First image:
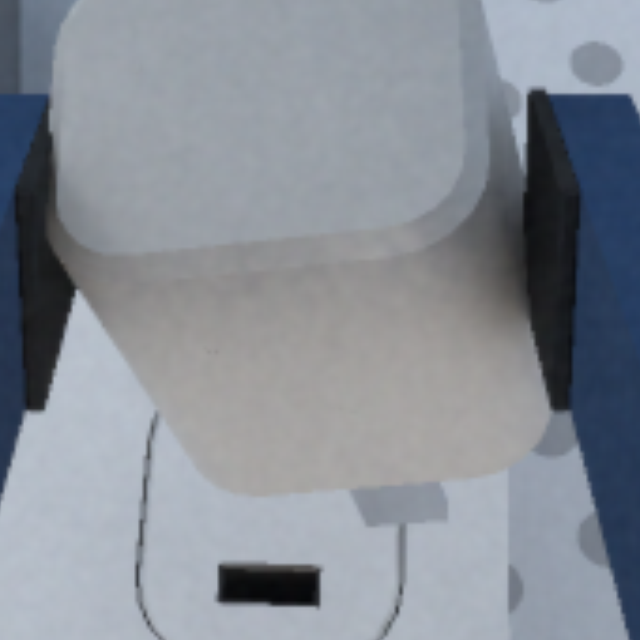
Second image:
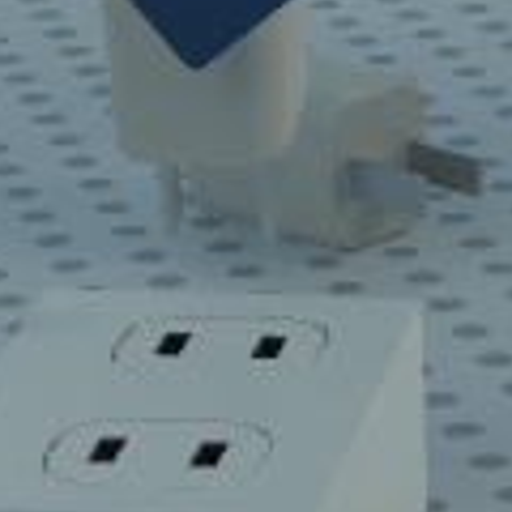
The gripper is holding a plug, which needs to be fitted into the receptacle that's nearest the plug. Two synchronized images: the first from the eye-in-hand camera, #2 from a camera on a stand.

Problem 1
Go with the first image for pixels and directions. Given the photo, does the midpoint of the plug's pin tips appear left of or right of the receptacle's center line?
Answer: Right
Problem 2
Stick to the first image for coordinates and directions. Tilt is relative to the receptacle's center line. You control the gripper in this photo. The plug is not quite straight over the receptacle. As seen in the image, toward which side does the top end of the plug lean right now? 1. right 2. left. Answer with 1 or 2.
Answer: 2
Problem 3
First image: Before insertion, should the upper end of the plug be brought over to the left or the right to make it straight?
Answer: right
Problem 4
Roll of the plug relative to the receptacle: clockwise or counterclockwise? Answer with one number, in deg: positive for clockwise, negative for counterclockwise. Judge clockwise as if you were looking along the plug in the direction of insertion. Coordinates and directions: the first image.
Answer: -2
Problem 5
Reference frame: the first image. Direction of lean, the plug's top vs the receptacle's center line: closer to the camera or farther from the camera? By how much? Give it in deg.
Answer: 1° closer
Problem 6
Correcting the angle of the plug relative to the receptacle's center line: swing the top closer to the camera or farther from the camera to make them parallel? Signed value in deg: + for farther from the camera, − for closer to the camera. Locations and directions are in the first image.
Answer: +1
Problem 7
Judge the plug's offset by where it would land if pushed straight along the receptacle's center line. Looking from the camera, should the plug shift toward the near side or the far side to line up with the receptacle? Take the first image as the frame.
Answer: Near side
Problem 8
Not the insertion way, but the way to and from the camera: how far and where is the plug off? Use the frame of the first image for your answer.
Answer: 1.3 mm too far from the camera
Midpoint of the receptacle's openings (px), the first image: [273, 511]
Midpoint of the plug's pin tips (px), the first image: [406, 439]
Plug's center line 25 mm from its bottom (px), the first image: [343, 291]
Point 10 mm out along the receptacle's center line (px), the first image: [271, 461]
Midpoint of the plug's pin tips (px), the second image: [223, 228]
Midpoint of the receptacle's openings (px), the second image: [220, 345]
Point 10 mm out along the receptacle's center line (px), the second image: [217, 272]
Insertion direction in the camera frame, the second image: [0.02, 0.91, 0.42]
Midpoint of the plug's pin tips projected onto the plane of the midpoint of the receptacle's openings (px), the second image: [227, 317]
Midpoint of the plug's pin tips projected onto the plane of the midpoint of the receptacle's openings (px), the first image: [399, 501]
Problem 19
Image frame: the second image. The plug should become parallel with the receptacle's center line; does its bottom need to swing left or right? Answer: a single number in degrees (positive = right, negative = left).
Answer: -2
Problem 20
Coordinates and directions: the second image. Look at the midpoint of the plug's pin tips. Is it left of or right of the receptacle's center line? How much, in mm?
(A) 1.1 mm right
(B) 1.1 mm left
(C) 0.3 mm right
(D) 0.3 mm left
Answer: A
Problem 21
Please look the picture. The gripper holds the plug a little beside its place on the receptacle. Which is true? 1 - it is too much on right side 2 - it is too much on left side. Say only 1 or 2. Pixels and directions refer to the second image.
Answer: 1
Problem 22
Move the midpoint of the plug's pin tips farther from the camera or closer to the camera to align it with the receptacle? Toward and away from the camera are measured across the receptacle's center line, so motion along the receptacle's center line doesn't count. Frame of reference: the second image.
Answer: Closer
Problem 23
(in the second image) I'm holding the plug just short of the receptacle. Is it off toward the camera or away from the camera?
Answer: It's off away from the camera.
